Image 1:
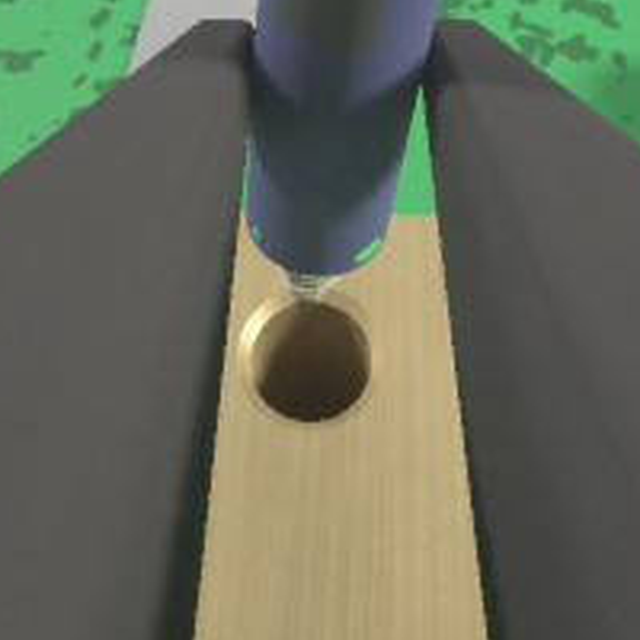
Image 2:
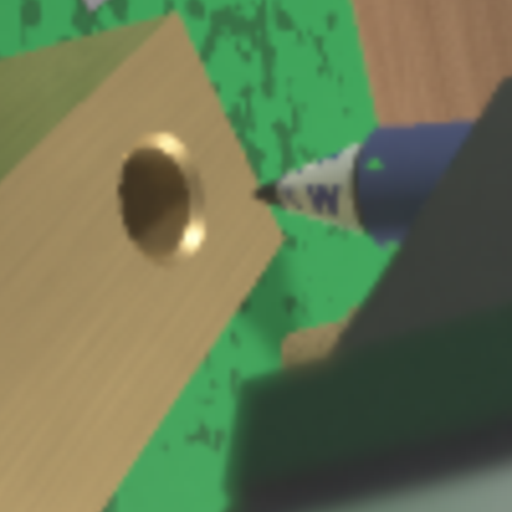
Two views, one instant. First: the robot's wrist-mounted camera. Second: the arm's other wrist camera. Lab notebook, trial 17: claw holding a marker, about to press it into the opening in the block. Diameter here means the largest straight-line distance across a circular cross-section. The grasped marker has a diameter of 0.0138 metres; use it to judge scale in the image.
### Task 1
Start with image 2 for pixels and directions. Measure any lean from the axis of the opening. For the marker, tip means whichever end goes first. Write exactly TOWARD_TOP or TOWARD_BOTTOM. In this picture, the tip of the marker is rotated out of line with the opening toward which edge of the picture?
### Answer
TOWARD_TOP

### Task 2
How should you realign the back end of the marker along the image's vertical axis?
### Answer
Tilt it up

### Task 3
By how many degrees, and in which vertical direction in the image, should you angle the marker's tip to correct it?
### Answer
4.3° down

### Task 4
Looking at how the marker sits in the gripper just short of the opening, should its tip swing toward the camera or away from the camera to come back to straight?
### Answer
Its tip should swing 4.5° away from the camera.

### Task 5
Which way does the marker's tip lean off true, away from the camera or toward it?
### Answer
Toward

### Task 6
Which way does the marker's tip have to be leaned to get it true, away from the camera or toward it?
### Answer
Away

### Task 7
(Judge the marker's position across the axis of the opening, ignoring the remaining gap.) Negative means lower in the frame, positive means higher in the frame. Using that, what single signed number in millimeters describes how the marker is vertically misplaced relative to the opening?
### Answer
-0.9 mm

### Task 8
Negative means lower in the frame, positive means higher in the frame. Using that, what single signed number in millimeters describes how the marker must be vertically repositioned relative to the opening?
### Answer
+0.9 mm

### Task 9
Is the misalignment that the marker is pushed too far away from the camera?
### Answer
No

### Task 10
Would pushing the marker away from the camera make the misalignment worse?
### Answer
No
